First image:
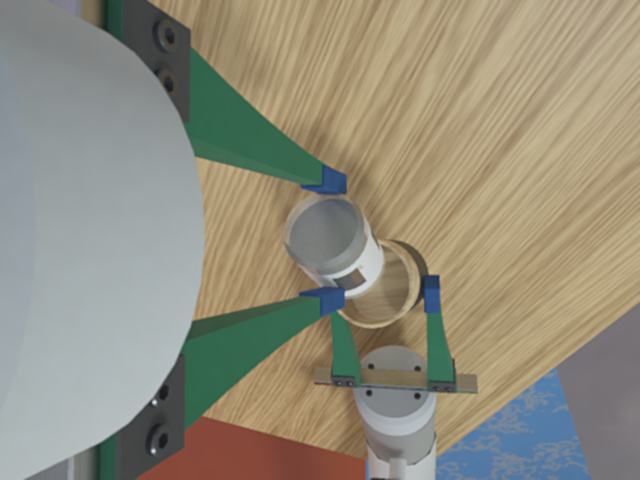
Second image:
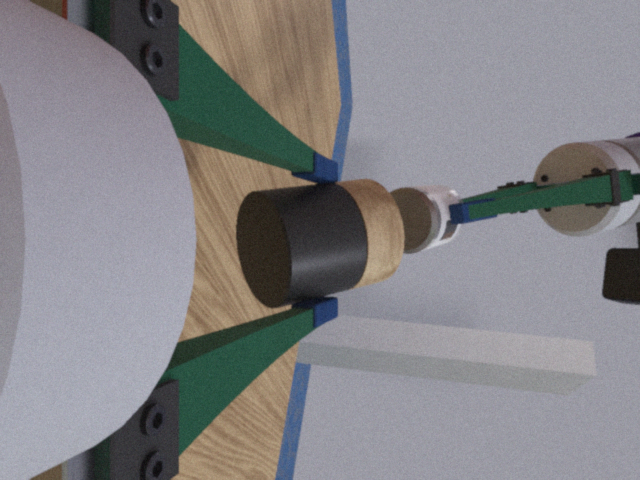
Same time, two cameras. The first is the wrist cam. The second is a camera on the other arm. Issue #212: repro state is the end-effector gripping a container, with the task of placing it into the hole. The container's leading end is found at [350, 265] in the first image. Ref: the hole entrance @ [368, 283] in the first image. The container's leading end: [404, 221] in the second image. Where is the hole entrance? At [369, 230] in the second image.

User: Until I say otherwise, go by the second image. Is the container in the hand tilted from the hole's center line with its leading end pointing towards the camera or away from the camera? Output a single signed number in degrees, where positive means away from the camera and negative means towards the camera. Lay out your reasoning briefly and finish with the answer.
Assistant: Leading end at [404, 221]
30 mm back along its center line: [430, 215]
If it were straight, that would be at [449, 213]
The difference has a component of 16.5 px away from the camera
At about 1.47 px/mm, that's 16.5 / 1.47 = 11.2 mm
Its tail end leans asin(11.2 / 30) = 22° that way, so its leading end points towards the camera
Answer: -22

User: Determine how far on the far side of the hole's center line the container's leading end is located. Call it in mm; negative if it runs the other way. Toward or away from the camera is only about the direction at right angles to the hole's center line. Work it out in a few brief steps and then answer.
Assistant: The second image: leading end at [404, 221], hole at [369, 230]
The first image: leading end at [350, 265], hole at [368, 283]
Let g be the gap along the axis, d the offset away from the second image's camera, and s the offset downward in the second image
s ≈ -1.4 mm
In the second image it looks 16.5 mm out along the axis: 0.79 g - 0.61 d = 16.5
In the first image it looks -9.5 mm across the axis (down is positive): -0.93 d + 0.37 s = -9.5
Solving: g = 28.3 mm, d = 9.7 mm
Answer: 9.7

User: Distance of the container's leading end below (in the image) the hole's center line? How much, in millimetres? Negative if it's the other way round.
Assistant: -1.4
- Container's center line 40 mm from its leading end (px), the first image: [322, 228]
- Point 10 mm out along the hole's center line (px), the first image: [363, 284]
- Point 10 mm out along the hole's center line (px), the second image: [387, 227]
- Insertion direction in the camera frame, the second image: [-0.83, 0.15, -0.53]
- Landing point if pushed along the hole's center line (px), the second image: [355, 229]
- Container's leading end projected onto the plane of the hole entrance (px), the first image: [367, 263]
